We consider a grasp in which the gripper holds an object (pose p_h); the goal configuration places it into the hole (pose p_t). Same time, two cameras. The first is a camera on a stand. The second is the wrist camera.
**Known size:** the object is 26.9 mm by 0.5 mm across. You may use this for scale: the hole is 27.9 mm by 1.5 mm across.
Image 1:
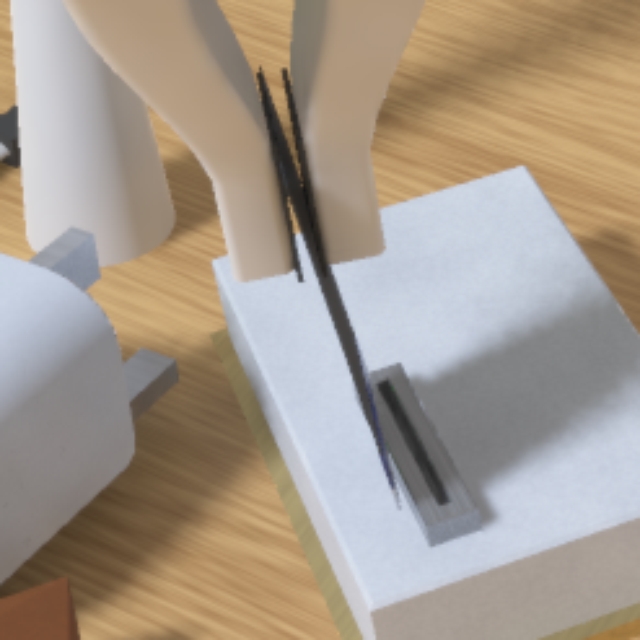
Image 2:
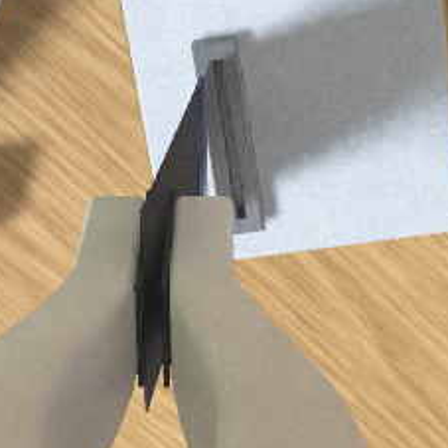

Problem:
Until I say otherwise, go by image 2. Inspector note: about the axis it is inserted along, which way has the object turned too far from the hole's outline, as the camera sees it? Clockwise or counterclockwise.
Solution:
clockwise
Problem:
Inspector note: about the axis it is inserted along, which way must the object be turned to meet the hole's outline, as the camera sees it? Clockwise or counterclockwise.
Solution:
counterclockwise
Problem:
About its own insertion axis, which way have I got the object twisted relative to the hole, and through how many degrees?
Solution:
Clockwise, through 9 degrees.
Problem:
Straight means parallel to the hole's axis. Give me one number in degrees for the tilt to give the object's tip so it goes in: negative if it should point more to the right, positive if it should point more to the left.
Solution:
+6°
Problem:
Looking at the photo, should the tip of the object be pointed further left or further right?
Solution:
It should be pointed further left.
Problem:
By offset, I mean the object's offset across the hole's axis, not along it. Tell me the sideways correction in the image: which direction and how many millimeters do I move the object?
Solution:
Right, 4 mm
